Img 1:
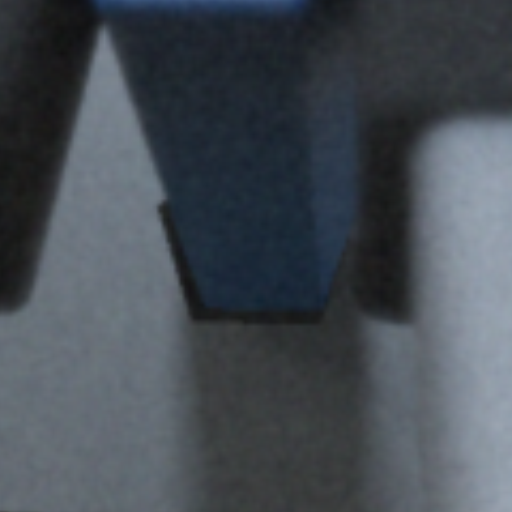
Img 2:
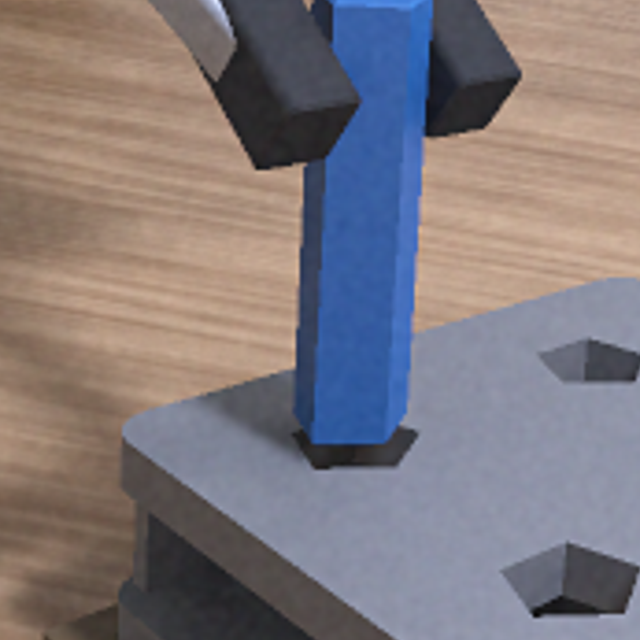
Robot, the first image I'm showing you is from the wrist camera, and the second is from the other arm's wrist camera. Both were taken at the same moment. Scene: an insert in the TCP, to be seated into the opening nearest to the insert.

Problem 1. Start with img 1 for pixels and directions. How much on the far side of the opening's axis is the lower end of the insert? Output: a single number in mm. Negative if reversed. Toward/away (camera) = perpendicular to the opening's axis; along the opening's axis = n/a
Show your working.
Img 1: tip at (265, 235), opening at (257, 239)
Img 2: tip at (349, 424), opening at (355, 442)
Let g be the gap along the axis, d the offset away from img 1's camera, and s the offset to the right in img 1
s ≈ 0.6 mm
In img 1 it looks 0.2 mm out along the axis: 0.28 g + 0.96 d - 0.01 s = 0.2
In img 2 it looks 2.2 mm out along the axis: 0.89 g - 0.31 d - 0.34 s = 2.2
Solving: g = 2.5 mm, d = -0.5 mm
So: -0.5
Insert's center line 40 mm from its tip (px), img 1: (228, 24)
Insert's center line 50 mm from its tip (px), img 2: (371, 36)
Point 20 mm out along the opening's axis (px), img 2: (364, 293)
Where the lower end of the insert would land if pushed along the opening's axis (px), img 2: (348, 442)
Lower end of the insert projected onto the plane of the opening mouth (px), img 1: (267, 244)
